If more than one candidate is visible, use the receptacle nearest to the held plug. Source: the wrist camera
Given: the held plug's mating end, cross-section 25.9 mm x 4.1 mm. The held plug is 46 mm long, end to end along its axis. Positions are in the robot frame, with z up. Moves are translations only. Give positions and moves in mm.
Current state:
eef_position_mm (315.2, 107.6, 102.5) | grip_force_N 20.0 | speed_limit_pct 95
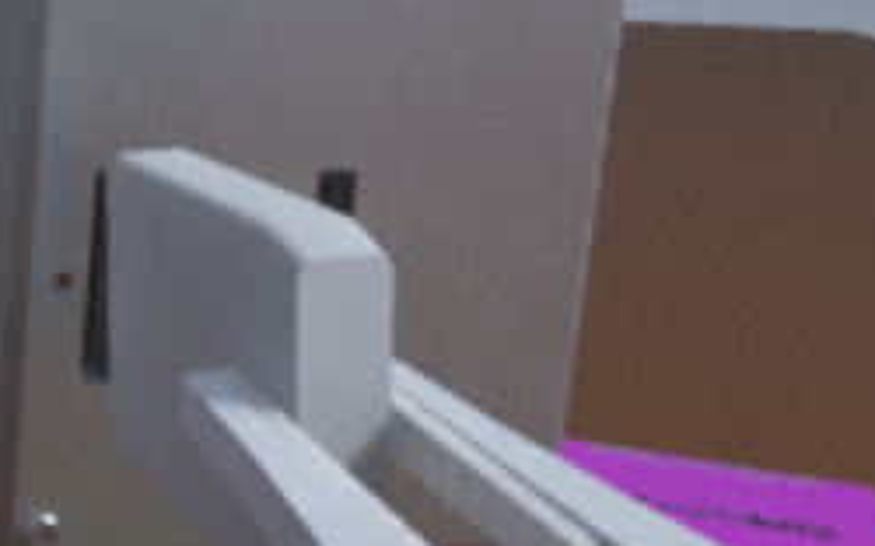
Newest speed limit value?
95%
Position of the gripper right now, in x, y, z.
(315.2, 107.6, 102.5)
